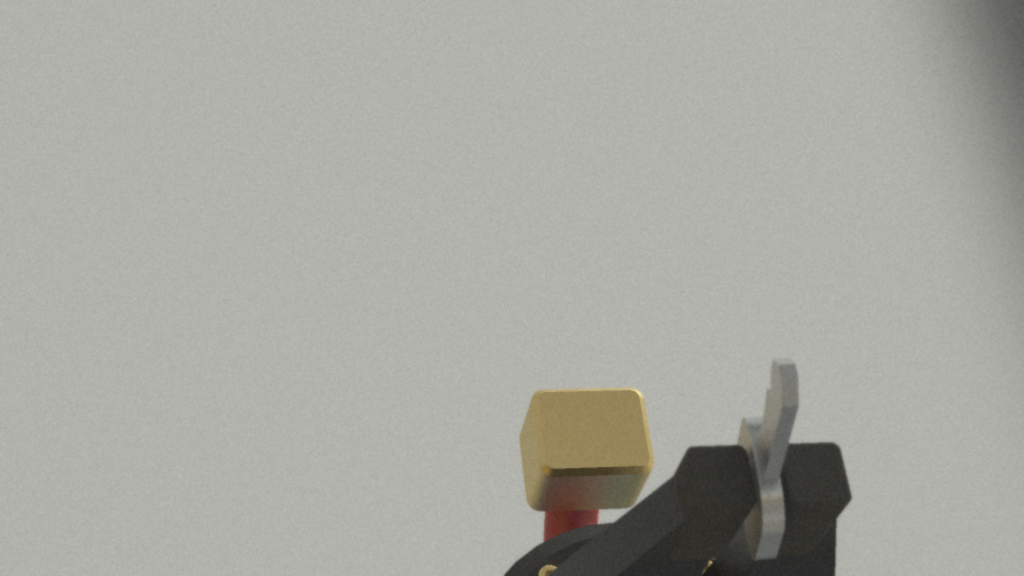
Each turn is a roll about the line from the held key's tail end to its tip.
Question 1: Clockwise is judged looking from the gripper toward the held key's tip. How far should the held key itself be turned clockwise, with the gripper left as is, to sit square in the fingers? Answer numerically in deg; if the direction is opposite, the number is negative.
1
